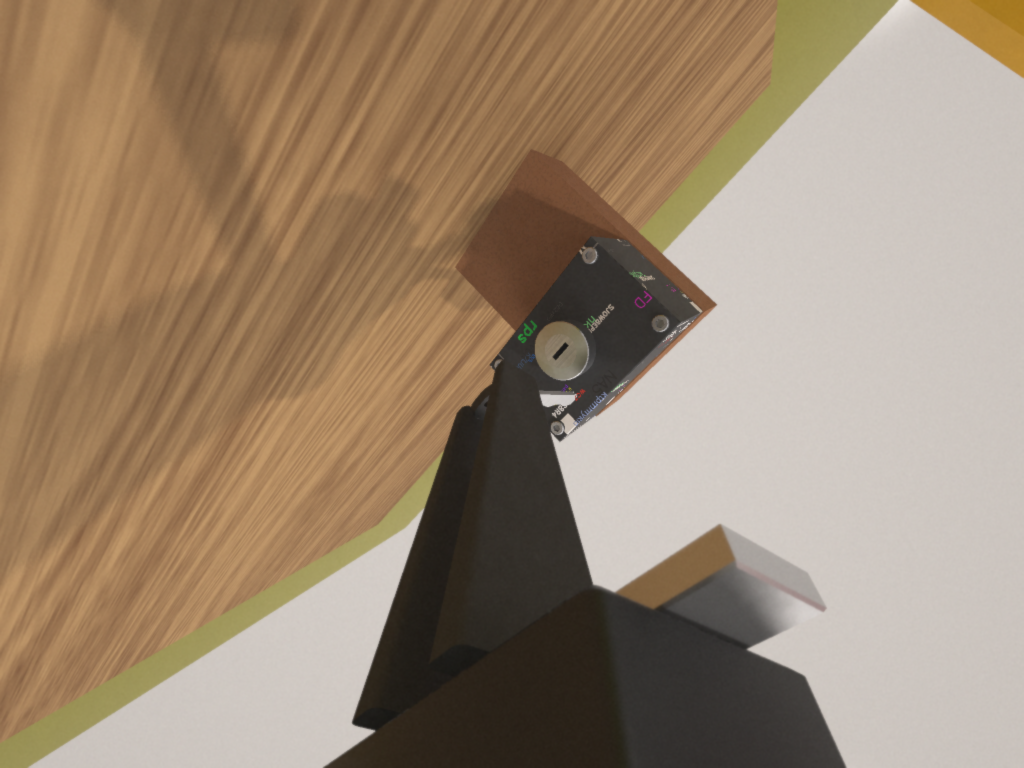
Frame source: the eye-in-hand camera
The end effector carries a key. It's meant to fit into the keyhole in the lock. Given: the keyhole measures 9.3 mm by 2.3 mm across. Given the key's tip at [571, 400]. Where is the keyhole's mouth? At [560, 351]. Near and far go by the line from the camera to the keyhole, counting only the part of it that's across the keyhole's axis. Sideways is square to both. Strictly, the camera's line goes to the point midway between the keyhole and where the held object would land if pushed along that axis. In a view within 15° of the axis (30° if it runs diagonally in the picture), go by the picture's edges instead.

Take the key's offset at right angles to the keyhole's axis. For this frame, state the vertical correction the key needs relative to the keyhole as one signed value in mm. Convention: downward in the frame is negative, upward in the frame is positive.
+20.7 mm
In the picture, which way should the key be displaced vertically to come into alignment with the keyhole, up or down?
Up
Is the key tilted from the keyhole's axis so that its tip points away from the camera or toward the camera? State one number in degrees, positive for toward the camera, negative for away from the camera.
6
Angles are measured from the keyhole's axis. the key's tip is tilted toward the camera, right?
yes
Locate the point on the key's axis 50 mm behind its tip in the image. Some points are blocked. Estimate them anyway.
[485, 399]
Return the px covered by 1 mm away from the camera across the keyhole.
2.1
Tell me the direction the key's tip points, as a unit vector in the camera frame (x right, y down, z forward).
[0.67, 0.02, 0.74]
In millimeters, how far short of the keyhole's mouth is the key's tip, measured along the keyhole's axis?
8.9 mm
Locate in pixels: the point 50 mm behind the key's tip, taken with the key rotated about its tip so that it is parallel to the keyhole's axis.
[511, 436]
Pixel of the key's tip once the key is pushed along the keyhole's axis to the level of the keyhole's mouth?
[579, 395]
